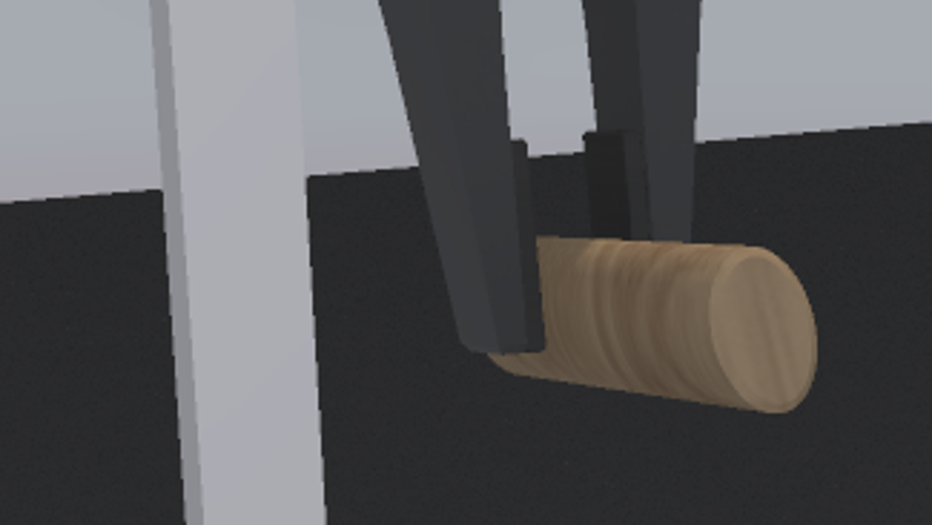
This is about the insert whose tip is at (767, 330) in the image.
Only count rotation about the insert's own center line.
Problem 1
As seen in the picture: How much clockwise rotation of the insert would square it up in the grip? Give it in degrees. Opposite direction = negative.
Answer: 10

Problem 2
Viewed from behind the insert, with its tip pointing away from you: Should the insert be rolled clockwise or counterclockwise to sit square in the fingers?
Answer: counterclockwise

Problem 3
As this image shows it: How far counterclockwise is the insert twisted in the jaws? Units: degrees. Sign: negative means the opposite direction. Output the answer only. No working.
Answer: 10

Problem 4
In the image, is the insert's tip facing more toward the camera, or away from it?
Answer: toward

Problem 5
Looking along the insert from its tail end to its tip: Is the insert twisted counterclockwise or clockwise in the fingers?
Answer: clockwise
